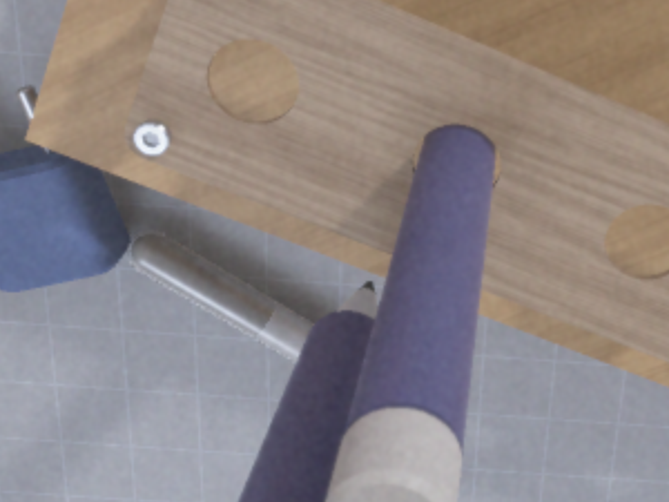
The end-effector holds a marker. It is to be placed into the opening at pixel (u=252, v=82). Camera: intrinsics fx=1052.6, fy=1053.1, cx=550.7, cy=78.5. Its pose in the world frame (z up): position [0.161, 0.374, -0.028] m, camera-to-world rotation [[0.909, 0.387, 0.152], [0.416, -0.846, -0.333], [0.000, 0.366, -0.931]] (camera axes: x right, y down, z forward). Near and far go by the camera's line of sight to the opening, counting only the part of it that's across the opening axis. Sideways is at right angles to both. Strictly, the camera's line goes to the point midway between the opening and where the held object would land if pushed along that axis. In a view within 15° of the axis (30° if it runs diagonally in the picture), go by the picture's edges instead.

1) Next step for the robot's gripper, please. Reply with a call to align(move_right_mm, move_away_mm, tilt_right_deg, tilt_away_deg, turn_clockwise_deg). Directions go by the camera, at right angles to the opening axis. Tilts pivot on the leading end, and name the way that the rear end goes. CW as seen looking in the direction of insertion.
align(-35.2, -27.5, 2, 7, 0)
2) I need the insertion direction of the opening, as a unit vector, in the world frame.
[0.00, 0.00, -1.00]
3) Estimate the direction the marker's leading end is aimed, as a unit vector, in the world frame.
[0.03, -0.12, -0.99]
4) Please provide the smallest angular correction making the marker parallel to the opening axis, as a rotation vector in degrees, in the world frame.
[7, 2, 0]
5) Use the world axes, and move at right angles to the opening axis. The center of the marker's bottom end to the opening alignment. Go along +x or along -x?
-x
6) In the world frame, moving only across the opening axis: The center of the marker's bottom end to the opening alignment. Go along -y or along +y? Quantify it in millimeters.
28.5 mm +y
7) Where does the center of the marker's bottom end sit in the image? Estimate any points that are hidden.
(369, 284)
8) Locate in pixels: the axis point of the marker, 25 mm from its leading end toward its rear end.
(348, 348)
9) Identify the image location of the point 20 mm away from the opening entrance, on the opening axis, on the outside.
(220, 127)
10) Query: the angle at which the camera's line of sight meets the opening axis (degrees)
26.6
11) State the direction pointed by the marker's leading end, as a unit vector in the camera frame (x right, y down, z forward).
[-0.02, -0.25, 0.97]
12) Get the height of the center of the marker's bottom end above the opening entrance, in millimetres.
4.1
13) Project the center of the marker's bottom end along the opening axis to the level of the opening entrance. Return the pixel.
(373, 272)
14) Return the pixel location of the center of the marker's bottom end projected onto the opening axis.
(246, 90)
